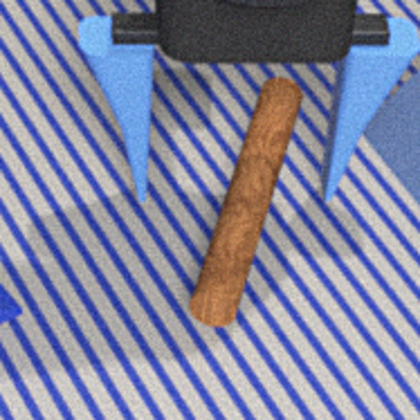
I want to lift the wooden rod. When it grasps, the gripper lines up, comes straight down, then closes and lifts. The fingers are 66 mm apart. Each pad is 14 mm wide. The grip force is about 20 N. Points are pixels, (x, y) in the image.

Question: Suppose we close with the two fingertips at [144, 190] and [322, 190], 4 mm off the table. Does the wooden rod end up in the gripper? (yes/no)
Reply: yes
